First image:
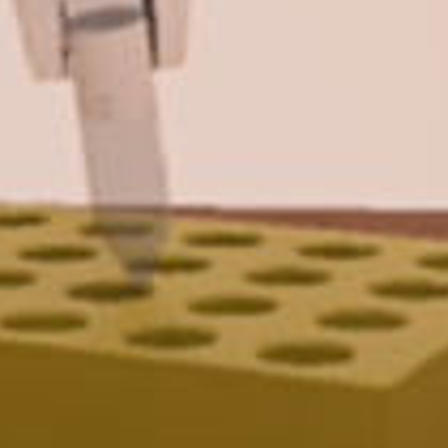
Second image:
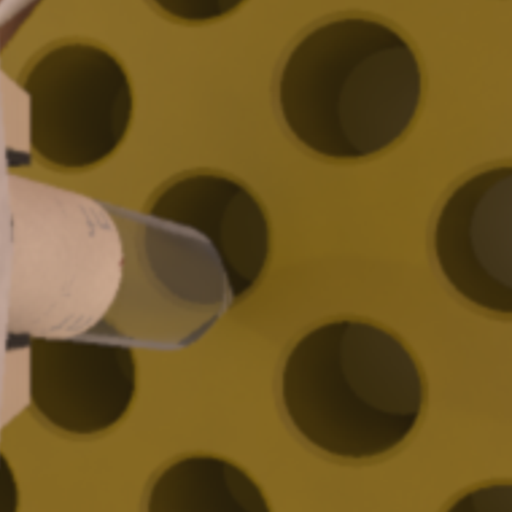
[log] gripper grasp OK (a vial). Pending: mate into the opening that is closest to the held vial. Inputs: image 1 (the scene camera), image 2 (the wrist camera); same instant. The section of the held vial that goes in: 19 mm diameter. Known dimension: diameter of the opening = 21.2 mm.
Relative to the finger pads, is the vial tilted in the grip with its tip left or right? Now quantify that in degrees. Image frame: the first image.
right, 7.1 degrees

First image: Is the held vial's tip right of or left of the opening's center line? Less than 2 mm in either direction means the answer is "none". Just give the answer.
right

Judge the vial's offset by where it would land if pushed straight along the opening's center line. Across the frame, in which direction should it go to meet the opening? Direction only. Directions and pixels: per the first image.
left

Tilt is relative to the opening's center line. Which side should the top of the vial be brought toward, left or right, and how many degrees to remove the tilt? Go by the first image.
Right, 6.6°

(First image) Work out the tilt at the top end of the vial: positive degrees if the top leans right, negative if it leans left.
-6.6°

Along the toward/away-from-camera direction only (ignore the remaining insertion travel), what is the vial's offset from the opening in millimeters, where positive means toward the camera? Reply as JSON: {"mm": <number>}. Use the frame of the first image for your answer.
{"mm": -6}

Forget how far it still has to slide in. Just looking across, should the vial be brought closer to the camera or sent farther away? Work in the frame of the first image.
closer

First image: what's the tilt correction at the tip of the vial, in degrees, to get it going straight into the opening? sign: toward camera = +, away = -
+10.9°

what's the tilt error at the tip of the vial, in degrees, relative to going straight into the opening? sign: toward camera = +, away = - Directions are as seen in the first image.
-10.9°

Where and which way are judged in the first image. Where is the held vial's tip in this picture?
x=141, y=282

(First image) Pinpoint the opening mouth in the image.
x=109, y=290

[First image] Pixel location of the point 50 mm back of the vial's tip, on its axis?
x=115, y=93

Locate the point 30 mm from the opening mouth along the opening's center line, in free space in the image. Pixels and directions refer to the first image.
x=107, y=170

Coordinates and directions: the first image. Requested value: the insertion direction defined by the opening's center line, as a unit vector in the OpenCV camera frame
[0.03, 0.98, 0.19]

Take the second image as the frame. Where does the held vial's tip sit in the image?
x=219, y=297

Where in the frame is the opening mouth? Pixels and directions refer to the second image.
x=202, y=240

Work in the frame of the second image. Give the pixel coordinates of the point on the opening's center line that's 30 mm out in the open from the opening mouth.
x=130, y=248

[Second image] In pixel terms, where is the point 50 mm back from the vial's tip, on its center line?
x=40, y=261

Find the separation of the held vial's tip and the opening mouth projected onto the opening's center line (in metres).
0.001 m

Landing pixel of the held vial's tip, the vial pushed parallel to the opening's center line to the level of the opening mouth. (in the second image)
x=220, y=297

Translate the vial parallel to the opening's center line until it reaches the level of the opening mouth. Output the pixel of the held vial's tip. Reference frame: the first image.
x=141, y=285
